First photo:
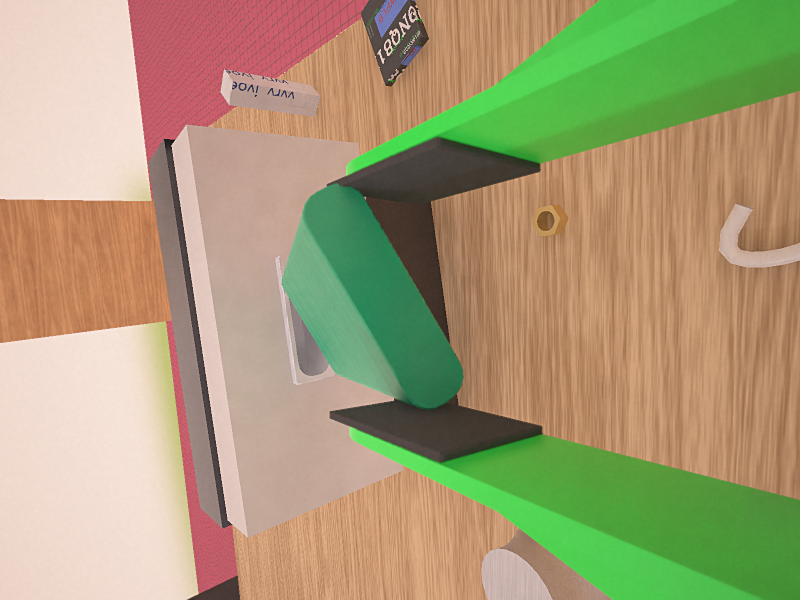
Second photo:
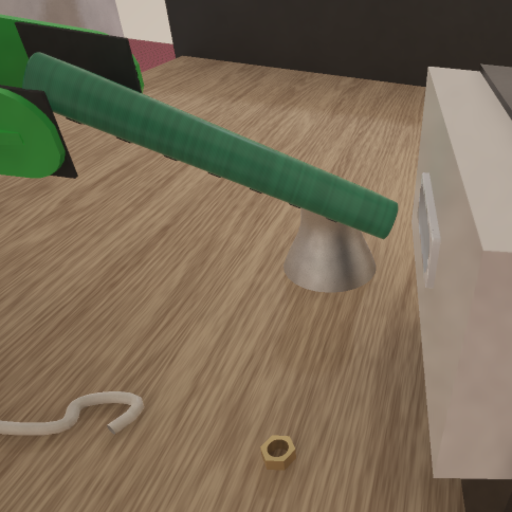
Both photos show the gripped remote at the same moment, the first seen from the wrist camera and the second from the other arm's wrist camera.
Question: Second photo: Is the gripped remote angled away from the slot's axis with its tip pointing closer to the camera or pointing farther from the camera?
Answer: farther
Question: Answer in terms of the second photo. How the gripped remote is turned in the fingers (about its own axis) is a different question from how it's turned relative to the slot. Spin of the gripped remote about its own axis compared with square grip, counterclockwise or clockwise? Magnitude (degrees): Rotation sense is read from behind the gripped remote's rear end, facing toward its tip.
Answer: 30° counterclockwise
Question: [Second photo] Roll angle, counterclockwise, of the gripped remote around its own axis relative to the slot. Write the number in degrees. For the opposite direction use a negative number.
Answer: 22
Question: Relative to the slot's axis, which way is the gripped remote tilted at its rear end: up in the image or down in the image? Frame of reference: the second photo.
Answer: up
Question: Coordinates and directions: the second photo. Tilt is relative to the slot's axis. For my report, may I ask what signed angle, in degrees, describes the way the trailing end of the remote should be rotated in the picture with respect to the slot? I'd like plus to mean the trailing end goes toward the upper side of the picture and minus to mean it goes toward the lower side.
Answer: -17°
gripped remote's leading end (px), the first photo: (322,321)
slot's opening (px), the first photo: (308,317)
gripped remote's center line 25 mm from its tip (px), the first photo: (331,317)
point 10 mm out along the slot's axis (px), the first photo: (319,316)
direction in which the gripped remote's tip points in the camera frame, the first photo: [-0.28, 0.08, 0.96]
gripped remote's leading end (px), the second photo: (379,213)
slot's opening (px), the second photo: (423,225)
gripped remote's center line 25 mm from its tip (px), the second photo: (311,186)
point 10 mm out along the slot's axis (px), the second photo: (395,223)
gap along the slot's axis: 15.8 mm
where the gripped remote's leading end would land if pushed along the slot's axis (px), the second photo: (423,216)
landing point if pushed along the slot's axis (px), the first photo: (303,322)
